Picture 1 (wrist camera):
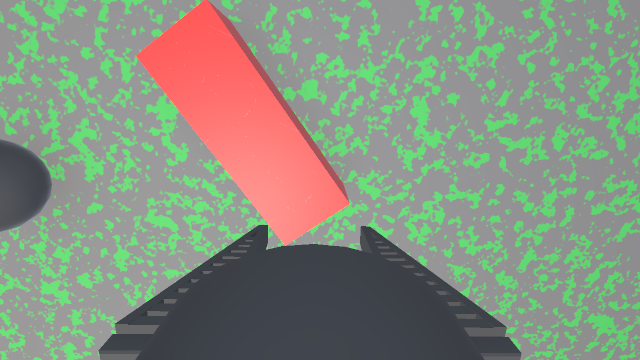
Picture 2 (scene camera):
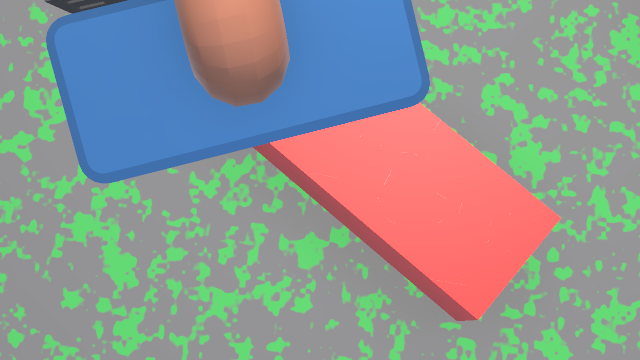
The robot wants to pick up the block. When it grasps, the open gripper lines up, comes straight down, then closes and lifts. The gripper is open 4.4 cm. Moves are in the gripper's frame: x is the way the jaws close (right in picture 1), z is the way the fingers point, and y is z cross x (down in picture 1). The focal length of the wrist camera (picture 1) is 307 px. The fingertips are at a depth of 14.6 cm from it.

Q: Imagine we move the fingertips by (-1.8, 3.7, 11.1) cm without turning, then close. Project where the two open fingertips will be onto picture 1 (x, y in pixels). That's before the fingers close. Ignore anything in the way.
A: (267, 218) and (319, 218)

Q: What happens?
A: It slips out as the fingers close.

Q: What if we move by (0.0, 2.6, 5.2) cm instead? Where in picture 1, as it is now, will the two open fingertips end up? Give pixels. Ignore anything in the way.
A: (280, 236) and (347, 237)

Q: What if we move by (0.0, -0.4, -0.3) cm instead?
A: (266, 228) and (361, 229)
